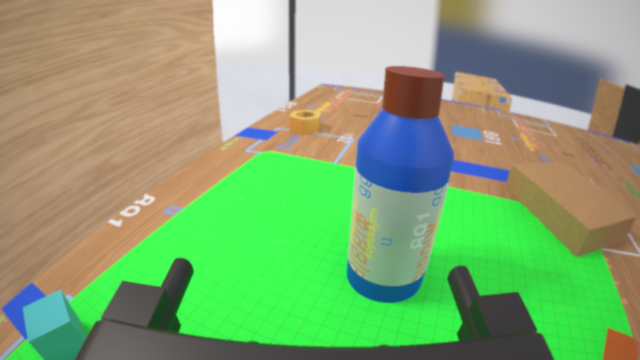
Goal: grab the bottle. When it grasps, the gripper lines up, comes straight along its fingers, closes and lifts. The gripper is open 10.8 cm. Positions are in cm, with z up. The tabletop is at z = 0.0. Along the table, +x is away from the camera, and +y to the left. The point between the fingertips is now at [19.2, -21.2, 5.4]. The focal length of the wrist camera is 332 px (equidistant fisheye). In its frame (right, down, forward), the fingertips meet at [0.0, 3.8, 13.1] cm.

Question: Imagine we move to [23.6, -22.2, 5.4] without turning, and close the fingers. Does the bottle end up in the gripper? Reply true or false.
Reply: false

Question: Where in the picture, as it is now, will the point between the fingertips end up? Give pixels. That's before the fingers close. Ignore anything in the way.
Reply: [340, 214]

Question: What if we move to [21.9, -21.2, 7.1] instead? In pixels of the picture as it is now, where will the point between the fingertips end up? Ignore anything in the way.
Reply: [321, 203]

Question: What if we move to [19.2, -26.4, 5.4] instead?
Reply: [442, 271]

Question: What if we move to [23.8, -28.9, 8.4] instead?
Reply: [471, 162]

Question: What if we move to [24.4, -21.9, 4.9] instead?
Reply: [333, 213]

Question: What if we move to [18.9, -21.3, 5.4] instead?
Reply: [323, 279]

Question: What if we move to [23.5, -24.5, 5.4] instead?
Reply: [384, 215]
